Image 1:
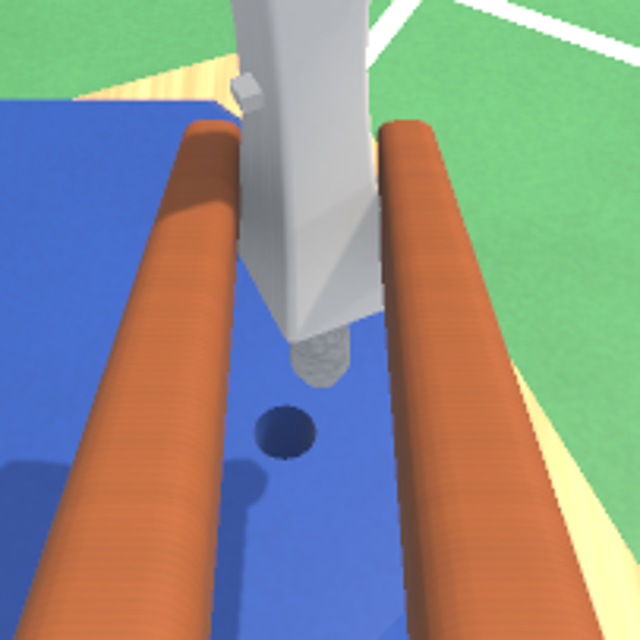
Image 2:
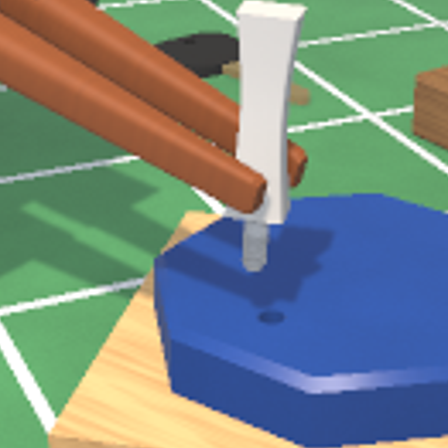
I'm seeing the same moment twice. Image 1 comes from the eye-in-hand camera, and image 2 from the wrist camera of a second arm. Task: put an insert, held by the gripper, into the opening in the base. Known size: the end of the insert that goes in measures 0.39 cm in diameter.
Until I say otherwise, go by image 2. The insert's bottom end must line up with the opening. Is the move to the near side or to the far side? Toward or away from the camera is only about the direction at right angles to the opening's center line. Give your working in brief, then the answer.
Image 2: lower end at x=253, y=268, opening at x=271, y=317
Image 1: lower end at x=321, y=373, opening at x=284, y=432
Let g be the gap along the axis, d the offset away from image 2's camera, and s the offset to the right in image 2
s ≈ -3.0 mm
In image 2 it looks 7.7 mm out along the axis: 0.86 g + 0.51 d = 7.7
In image 1 it looks 2.5 mm across the axis (right is positive): -0.84 d - 0.55 s = 2.5
Solving: g = 9.6 mm, d = -1.0 mm
Answer: Far side
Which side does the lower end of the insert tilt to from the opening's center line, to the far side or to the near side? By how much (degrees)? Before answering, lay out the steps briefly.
Lower end at x=253, y=268
30 mm back along its center line: x=265, y=92
If it were straight, that would be at x=254, y=93
The difference has a component of 1.3 px to the far side
At about 2.4 px/mm, that's 1.3 / 2.4 = 0.5 mm
Its top leans asin(0.5 / 30) = 1° that way, so its lower end points to the near side
Answer: 1 degree to the near side
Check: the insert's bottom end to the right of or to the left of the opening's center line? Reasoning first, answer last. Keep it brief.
Lower end at x=253, y=268, opening at x=271, y=317
Gap along the axis ≈ 9.6 mm
Pushed straight in, it lands at x=253, y=320
Its miss has a component of 18.5 px left
Scale that way ≈ 6.18 px/mm
Offset = 18.5 / 6.18 = 3.0 mm
Answer: Left
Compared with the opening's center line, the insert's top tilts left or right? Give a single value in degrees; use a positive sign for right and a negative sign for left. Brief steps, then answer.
Lower end at x=253, y=268
30 mm back along its center line: x=265, y=92
If it were straight, that would be at x=254, y=93
The difference has a component of 10.9 px right
At about 6.65 px/mm, that's 10.9 / 6.65 = 1.6 mm
Its top leans asin(1.6 / 30) = 3° that way, so its lower end points left
Answer: 3
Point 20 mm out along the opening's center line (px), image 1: x=281, y=246
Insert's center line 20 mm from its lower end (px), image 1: x=307, y=153
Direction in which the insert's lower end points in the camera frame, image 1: [0.05, 0.77, 0.64]
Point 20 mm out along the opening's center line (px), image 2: x=273, y=207
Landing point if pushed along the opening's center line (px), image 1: x=320, y=455
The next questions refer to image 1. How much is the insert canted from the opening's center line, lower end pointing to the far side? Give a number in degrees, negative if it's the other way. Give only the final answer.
-2
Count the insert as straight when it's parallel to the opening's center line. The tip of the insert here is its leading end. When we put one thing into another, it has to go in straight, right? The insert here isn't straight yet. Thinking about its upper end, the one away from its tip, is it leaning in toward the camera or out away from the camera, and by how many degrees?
Out away from the camera, 2 degrees.
